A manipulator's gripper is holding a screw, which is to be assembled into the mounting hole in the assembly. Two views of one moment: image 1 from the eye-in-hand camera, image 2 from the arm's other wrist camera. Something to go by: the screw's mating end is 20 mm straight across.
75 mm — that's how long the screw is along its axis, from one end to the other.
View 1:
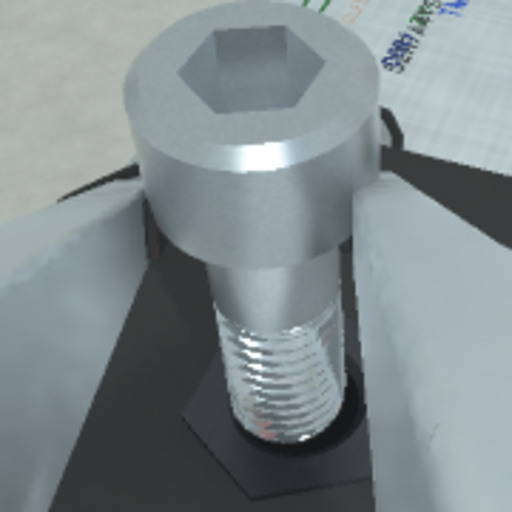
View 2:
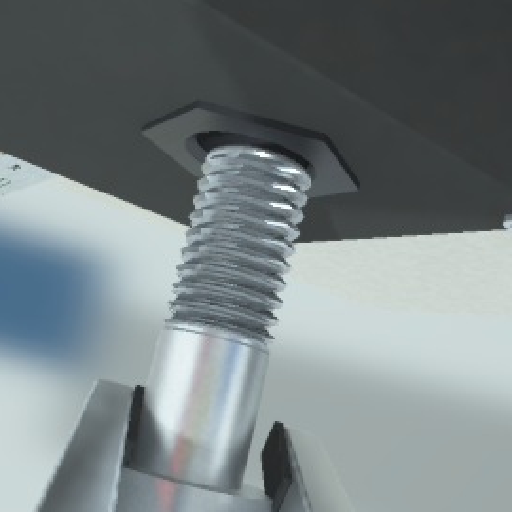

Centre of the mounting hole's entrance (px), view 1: x=299, y=396
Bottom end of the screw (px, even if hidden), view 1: x=288, y=394
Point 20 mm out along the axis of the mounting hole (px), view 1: x=294, y=325
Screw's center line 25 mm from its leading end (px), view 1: x=279, y=310
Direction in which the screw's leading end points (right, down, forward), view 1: [-0.04, 0.69, 0.72]
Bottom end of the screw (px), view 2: x=258, y=167
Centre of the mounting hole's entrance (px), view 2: x=249, y=161
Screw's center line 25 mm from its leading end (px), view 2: x=226, y=300
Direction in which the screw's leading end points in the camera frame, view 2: [0.24, -0.95, 0.18]
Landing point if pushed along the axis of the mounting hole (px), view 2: x=259, y=164
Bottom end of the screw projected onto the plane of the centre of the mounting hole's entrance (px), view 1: x=288, y=396
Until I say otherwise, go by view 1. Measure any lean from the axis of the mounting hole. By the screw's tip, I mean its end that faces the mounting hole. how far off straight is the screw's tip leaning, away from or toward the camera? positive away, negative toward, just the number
+3°
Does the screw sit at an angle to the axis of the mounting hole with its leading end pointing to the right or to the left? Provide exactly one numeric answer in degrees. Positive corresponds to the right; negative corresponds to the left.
1
